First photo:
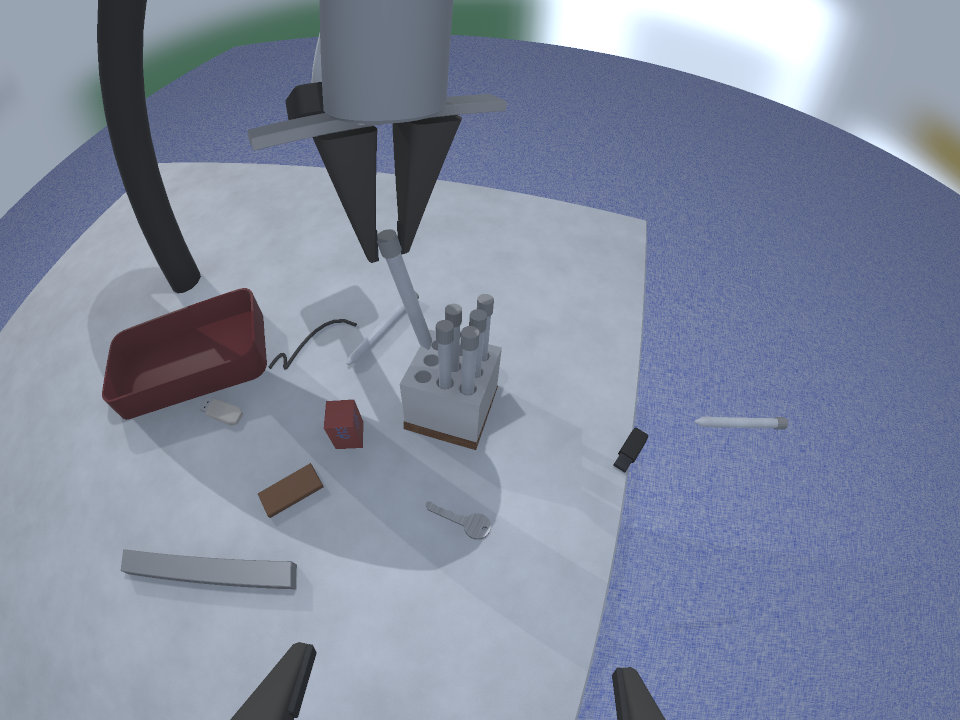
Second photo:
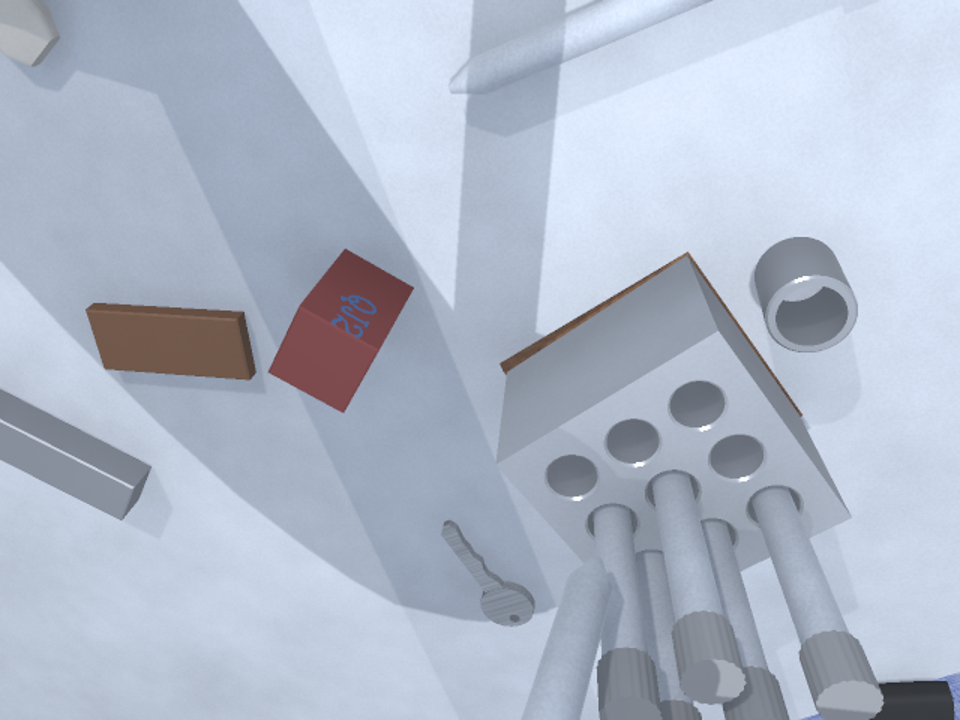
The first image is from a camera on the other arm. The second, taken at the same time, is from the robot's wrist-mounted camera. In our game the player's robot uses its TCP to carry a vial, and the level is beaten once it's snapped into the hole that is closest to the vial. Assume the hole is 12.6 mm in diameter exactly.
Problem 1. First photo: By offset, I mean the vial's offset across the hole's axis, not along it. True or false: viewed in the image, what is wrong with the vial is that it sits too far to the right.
True

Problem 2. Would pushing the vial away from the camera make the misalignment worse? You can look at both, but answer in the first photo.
Yes

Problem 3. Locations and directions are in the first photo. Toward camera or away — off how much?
1.3 mm away from the camera.

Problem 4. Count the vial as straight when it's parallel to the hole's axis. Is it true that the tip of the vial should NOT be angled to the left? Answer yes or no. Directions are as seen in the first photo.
no

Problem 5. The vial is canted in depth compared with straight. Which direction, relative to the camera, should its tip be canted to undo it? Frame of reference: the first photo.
Toward the camera

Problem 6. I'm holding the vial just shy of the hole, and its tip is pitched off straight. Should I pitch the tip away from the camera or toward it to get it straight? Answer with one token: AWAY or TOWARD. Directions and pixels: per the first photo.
TOWARD
